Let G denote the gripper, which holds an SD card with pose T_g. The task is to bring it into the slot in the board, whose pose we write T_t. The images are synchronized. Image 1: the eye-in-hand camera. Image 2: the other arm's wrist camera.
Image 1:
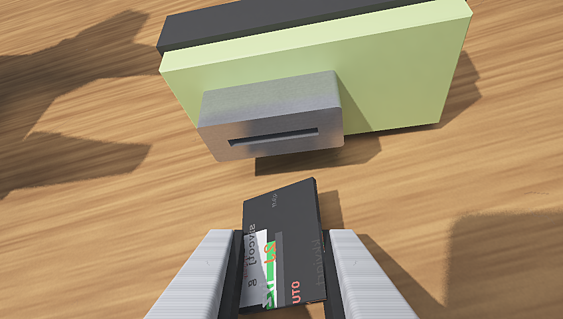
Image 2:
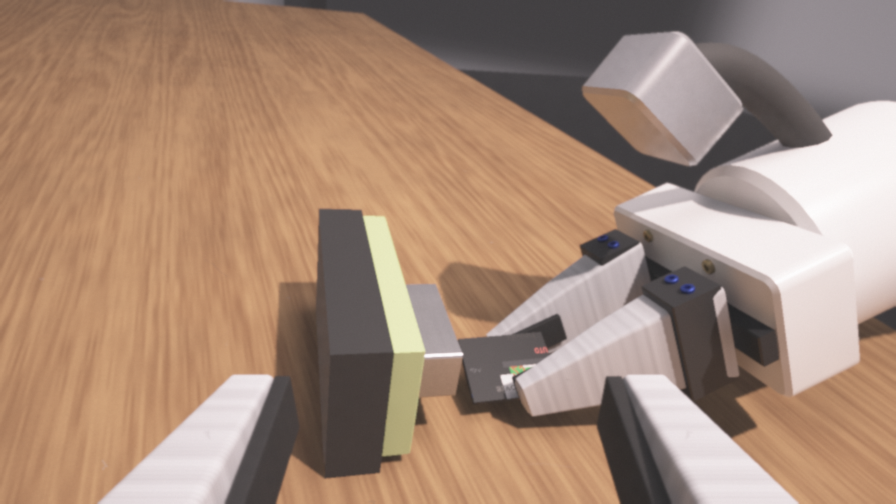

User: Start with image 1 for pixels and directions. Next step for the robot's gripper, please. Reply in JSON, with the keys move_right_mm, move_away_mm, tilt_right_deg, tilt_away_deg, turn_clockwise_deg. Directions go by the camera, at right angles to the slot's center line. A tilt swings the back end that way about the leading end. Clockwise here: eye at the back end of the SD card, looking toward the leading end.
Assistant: {"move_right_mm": -1.5, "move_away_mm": -14.0, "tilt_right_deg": -1, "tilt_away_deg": 2, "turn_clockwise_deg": 20}
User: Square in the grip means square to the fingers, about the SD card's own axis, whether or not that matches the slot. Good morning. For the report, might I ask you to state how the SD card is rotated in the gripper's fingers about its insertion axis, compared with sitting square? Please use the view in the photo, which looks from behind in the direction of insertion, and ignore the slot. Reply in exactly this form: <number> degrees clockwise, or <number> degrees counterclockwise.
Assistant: 31.5 degrees counterclockwise
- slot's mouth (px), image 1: [272, 137]
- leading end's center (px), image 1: [278, 190]
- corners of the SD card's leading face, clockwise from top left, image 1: [243, 200], [312, 176], [315, 179], [247, 203]
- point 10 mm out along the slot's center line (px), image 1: [272, 167]
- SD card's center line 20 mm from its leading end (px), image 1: [280, 257]
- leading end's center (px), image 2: [464, 370]
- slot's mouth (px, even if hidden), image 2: [444, 336]
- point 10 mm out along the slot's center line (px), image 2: [473, 335]
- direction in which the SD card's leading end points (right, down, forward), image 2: [-0.96, 0.03, -0.28]
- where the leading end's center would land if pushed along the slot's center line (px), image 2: [439, 372]
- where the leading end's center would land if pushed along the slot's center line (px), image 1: [277, 165]
